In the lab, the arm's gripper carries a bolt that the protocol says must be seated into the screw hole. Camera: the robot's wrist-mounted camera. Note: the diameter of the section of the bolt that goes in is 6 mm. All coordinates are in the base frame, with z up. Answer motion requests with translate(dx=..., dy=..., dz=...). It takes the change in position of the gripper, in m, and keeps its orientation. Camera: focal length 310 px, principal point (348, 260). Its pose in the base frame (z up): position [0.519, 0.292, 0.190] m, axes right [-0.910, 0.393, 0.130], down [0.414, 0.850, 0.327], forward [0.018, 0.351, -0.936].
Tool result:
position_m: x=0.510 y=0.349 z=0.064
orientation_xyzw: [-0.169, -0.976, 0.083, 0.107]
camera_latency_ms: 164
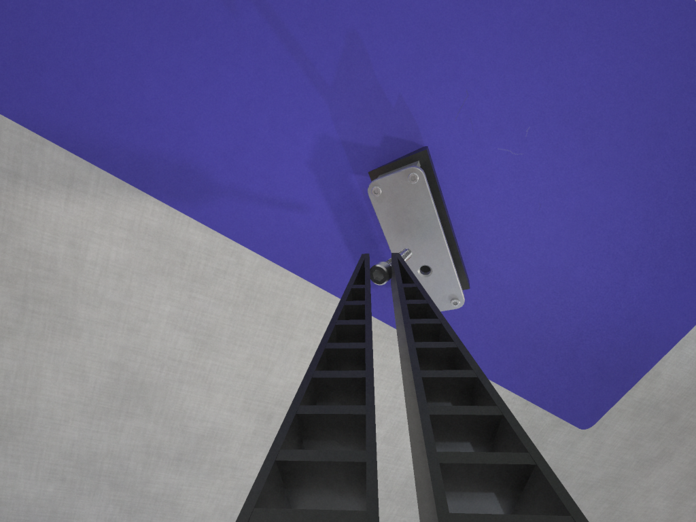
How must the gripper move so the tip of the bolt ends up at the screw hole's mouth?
translate(dx=-0.008, dy=0.019, dz=-0.010)
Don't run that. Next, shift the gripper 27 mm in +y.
translate(dx=0.000, dy=0.027, dz=0.000)
